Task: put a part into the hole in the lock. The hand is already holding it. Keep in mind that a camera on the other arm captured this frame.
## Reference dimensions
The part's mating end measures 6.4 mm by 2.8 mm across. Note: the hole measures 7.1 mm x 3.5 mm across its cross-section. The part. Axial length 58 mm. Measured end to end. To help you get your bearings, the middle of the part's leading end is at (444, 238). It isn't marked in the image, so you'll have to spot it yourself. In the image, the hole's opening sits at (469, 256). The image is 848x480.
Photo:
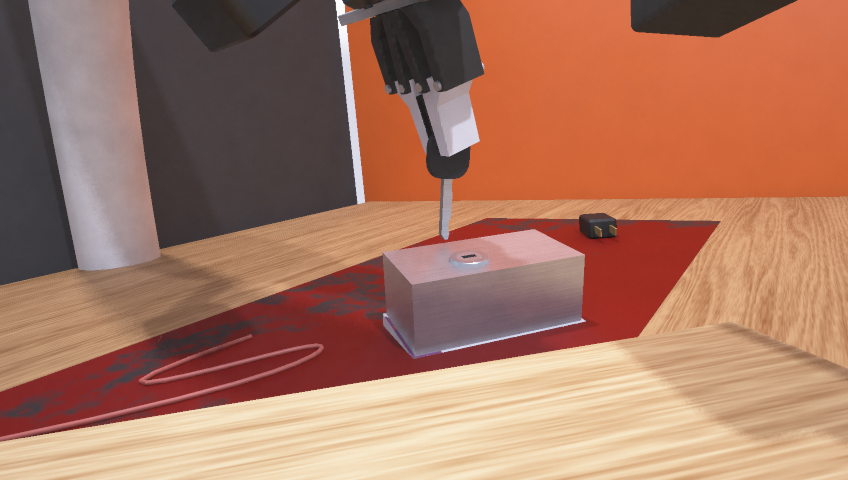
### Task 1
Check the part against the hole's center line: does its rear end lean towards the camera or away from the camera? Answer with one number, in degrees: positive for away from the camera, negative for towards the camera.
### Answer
6

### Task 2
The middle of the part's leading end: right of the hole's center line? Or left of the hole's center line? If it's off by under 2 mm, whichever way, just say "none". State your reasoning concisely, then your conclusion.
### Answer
Tip at (444, 238), hole at (469, 256)
Gap along the axis ≈ 0.3 mm
Pushed straight in, it lands at (444, 239)
Its miss has a component of 23.9 px left
Scale that way ≈ 1.92 px/mm
Offset = 23.9 / 1.92 = 12.4 mm
Answer: left

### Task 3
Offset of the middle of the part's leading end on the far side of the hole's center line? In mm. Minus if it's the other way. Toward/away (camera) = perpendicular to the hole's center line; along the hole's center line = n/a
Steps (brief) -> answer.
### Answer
Tip at (444, 238), hole at (469, 256)
Gap along the axis ≈ 0.3 mm
Pushed straight in, it lands at (444, 239)
Its miss has a component of 17.2 px away from the camera
Scale that way ≈ 0.62 px/mm
Offset = 17.2 / 0.62 = 27.7 mm
Answer: 27.7
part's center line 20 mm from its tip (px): (446, 202)
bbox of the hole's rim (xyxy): [461, 254, 477, 258]
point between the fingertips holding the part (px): (452, 147)
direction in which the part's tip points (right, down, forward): [-0.04, 0.98, 0.21]
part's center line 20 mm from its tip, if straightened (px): (443, 203)
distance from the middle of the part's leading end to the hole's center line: 30.4 mm
